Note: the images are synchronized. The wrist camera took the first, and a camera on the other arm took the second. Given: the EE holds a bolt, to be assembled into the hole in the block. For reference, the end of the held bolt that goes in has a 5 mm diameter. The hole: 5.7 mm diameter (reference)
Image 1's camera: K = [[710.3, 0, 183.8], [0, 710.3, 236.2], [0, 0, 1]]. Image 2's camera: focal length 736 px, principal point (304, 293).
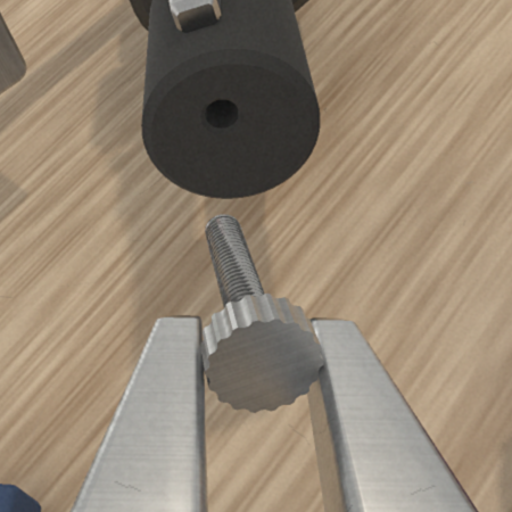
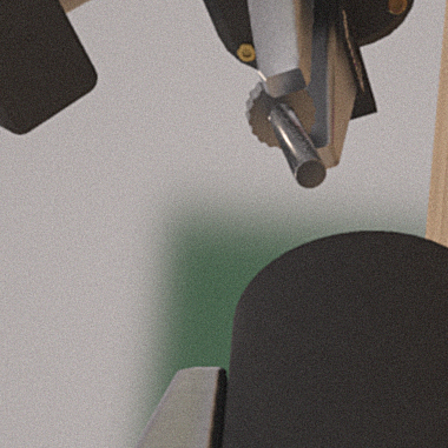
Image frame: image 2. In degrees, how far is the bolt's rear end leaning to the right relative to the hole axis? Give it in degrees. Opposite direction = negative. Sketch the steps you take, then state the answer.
Tip at (310, 174)
20 mm back along its center line: (286, 125)
If it were straight, that would be at (308, 106)
The difference has a component of 23.1 px to the left
At about 5.97 px/mm, that's 23.1 / 5.97 = 3.9 mm
Its rear end leans asin(3.9 / 20) = 11° that way, so its tip points to the right
Answer: -11
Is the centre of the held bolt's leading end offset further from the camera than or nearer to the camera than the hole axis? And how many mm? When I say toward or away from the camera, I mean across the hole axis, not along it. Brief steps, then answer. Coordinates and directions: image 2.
Image 2: tip at (310, 174), hole at (327, 319)
Image 1: tip at (222, 229), hole at (222, 116)
Let g be the gap along the axis, d the offset away from image 2's camera, and s the offset to the right in image 2
s ≈ -1.5 mm
In image 2 it looks 21.5 mm out along the axis: 0.71 g - 0.7 d - 0.01 s = 21.5
In image 1 it looks -1.1 mm across the axis (right is positive): 0.99 d + 0.15 s = -1.1
Solving: g = 29.4 mm, d = -0.9 mm
Answer: 0.9 mm nearer
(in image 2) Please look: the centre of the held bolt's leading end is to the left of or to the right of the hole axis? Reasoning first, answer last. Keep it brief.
Tip at (310, 174), hole at (327, 319)
Gap along the axis ≈ 29.3 mm
Pushed straight in, it lands at (314, 315)
Its miss has a component of 12.5 px to the left
Scale that way ≈ 8.48 px/mm
Offset = 12.5 / 8.48 = 1.5 mm
Answer: left
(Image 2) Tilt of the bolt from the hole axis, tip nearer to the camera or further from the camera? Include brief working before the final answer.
Tip at (310, 174)
20 mm back along its center line: (286, 125)
If it were straight, that would be at (308, 106)
The difference has a component of 16.2 px further from the camera
At about 5.33 px/mm, that's 16.2 / 5.33 = 3.0 mm
Its rear end leans asin(3.0 / 20) = 9° that way, so its tip points nearer to the camera
Answer: nearer
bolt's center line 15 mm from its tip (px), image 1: (241, 291)
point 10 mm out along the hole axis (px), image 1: (224, 152)
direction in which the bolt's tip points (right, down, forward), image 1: [-0.10, -0.49, 0.86]
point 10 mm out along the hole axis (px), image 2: (325, 264)
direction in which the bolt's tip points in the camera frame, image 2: [0.20, 0.55, -0.81]
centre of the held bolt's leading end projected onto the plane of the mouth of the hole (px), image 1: (215, 110)
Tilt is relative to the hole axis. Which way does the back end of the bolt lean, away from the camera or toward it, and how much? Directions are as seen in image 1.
Toward the camera, 13 degrees.
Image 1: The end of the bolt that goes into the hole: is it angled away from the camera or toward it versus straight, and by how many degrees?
Away from the camera, 13°
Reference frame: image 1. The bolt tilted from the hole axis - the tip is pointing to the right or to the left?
left
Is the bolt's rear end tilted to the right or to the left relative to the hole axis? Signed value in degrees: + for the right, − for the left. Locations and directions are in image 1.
+7
